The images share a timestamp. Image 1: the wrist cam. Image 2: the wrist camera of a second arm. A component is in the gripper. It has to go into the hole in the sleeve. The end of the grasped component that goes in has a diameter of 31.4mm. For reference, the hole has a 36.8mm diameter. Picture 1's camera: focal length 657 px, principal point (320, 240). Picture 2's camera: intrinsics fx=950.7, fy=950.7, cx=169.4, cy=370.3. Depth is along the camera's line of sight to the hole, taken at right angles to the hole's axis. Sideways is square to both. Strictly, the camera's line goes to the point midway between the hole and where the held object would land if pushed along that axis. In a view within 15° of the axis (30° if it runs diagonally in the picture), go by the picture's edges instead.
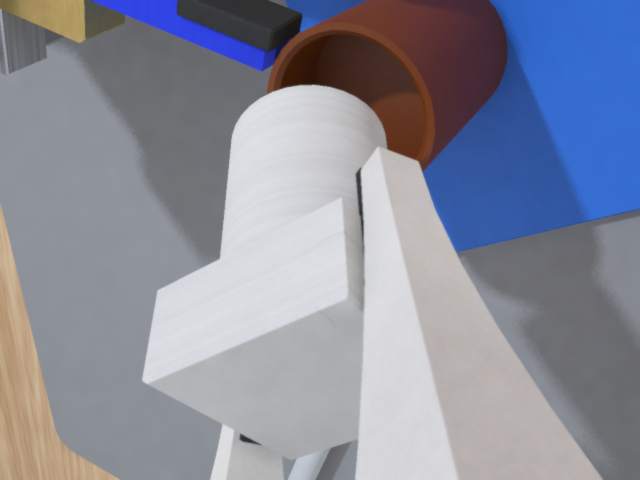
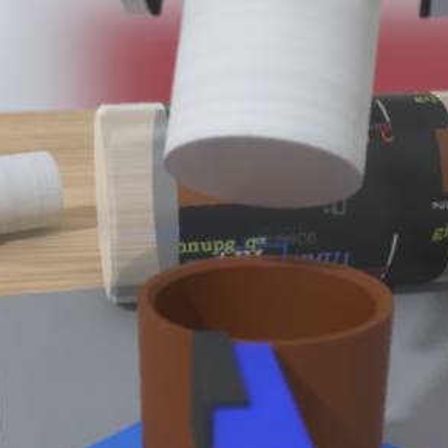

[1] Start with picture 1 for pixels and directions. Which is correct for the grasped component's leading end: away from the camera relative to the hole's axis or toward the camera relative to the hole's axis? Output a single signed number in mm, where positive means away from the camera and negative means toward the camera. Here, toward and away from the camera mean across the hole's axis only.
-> -1.3
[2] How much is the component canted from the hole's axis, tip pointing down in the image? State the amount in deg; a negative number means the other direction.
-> -32
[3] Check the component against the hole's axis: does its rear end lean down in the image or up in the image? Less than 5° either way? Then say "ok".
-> Down
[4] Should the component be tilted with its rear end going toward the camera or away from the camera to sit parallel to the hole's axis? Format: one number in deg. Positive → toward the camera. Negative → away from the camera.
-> -11
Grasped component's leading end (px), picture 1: (309, 149)
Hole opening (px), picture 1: (345, 118)
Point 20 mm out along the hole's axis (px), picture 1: (302, 150)
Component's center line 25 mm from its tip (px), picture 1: (310, 242)
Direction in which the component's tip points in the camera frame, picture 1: [-0.02, -0.75, 0.66]
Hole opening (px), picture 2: (264, 294)
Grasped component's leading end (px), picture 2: (261, 174)
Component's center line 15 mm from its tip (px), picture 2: (272, 85)
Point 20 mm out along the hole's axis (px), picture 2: (267, 174)
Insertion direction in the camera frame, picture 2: [0.02, 0.91, 0.42]
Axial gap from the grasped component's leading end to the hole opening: 19.6 mm
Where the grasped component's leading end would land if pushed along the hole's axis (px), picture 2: (258, 292)
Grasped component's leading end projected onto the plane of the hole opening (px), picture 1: (351, 117)
